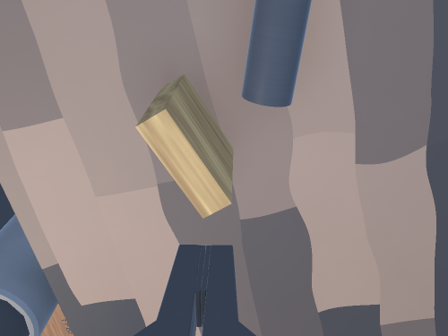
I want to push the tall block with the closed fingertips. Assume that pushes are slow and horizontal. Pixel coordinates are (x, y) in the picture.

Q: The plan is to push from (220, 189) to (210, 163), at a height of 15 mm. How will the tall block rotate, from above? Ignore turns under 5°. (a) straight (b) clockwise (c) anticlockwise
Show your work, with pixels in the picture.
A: In the picture, it goes mostly up.
The center of mass is at (192, 139). Projected to the push's height, it's at (196, 126).
The push's line passes through the center of mass.
Pushing up, through the center of mass, slides it with almost no turn.
Answer: a
